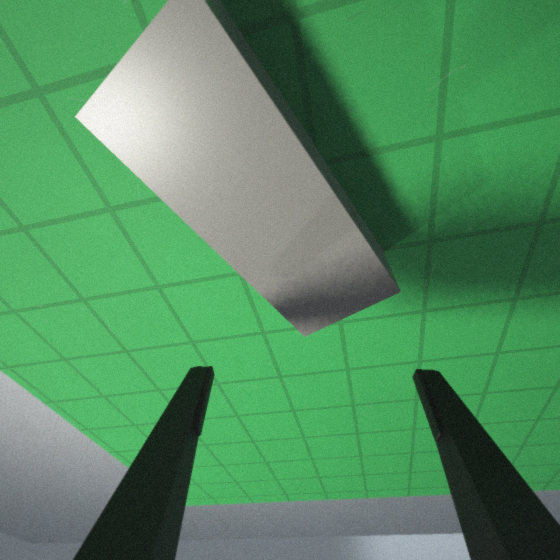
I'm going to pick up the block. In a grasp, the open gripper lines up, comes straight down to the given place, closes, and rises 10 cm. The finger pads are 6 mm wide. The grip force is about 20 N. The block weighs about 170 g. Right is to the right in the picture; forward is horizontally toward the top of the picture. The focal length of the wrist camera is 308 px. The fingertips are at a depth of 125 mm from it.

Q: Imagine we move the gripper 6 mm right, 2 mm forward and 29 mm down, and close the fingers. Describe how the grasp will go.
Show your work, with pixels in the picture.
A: Open fingertips: [237, 316] and [407, 317]
Their height above the table: 27 mm
Way in: clear.
The fingers overlap it by 3 mm from their tips.
They meet a corner or a slope.
That's too steep for friction to hold.
Answer: It slips out as the fingers close.

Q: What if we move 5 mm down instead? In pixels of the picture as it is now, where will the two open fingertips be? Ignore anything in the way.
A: [216, 358] and [410, 361]

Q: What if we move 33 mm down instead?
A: [226, 313] and [392, 314]
